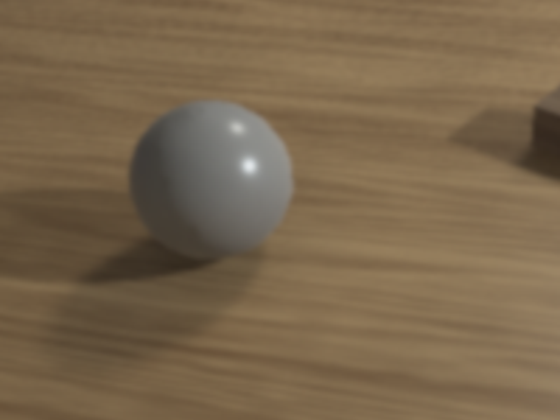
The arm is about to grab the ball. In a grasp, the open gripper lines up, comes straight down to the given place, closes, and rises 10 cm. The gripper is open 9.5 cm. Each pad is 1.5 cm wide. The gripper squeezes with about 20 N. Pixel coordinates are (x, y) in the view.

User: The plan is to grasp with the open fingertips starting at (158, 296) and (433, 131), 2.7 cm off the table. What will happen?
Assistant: The fingers miss it, and close on air.
